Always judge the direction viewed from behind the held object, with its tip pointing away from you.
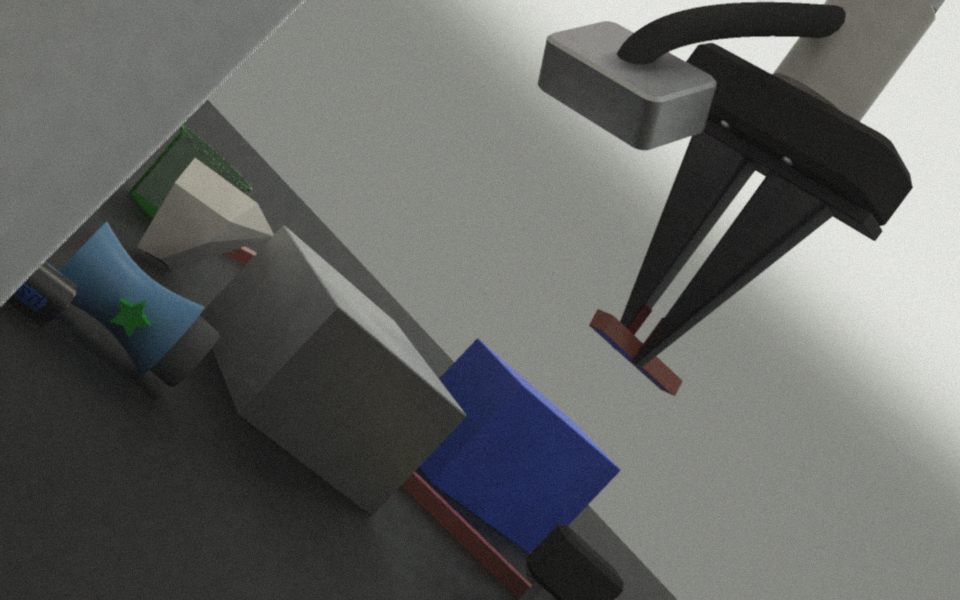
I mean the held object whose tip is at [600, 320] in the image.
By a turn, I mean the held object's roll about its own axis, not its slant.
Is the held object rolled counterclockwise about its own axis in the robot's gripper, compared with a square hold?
no

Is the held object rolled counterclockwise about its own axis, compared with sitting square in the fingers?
no
